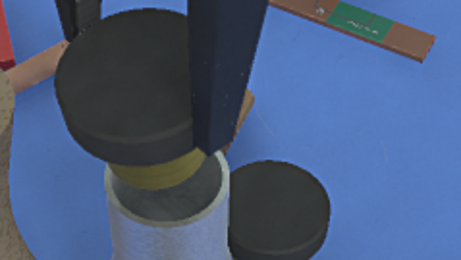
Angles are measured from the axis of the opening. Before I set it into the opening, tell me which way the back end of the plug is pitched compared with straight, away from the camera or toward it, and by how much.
Toward the camera by 4°

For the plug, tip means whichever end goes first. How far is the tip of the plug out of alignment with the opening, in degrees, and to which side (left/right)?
5 degrees, right

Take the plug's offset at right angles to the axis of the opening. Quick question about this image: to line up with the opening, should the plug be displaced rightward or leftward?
It should be displaced rightward.

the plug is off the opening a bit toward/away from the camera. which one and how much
away, 1.7 mm
